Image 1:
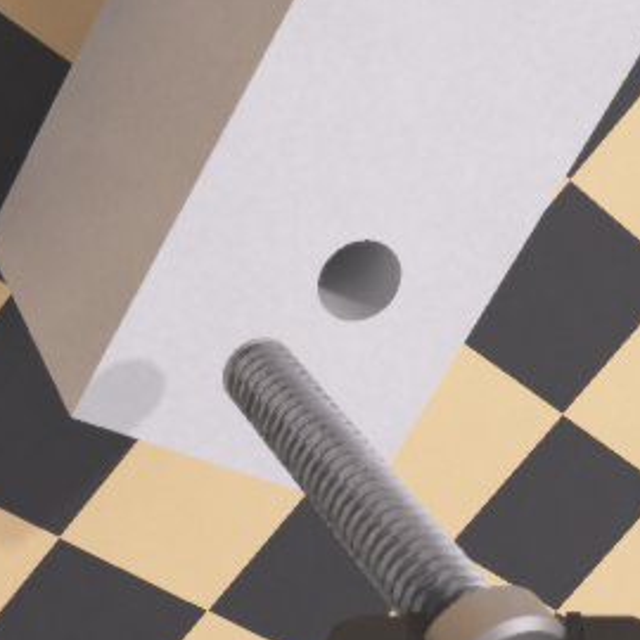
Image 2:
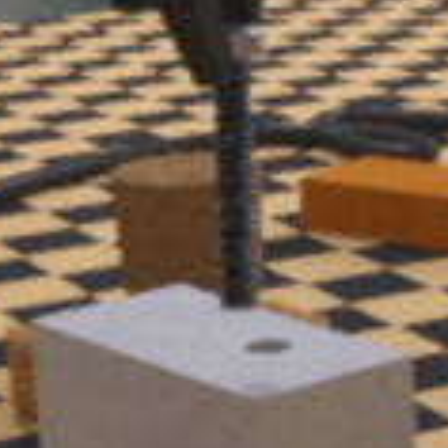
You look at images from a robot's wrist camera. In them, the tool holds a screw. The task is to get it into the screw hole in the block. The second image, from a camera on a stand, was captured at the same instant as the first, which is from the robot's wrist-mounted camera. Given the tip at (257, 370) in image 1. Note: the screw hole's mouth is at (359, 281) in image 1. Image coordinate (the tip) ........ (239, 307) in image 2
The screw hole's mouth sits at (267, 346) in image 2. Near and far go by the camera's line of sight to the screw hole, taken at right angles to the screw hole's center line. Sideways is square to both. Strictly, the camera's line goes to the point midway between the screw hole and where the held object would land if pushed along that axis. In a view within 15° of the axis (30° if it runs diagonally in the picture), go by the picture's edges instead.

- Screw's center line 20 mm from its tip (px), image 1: (367, 506)
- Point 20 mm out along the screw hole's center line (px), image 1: (455, 400)
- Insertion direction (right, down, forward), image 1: [-0.41, -0.55, 0.72]
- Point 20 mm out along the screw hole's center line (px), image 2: (260, 218)
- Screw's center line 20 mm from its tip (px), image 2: (234, 172)
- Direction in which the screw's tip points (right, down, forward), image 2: [0.02, 0.98, 0.18]
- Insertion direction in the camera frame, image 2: [0.05, 0.97, 0.24]
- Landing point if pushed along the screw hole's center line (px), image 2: (242, 370)
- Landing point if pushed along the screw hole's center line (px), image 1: (219, 313)
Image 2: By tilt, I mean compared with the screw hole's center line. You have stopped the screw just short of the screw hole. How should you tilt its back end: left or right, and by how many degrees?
Left, 2°
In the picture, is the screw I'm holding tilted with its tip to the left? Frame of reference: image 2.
Yes
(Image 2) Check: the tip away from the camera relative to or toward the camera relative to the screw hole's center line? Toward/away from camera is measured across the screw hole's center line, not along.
Toward
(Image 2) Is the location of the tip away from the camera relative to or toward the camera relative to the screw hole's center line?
Toward
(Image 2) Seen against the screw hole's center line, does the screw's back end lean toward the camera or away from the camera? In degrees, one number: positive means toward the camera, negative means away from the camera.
-3
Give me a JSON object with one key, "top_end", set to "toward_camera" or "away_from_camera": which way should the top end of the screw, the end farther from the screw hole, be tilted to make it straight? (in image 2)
{"top_end": "toward_camera"}
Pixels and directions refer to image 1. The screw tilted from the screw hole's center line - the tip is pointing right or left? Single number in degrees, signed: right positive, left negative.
-3
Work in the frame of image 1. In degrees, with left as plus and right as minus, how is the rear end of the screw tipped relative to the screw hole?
-3°
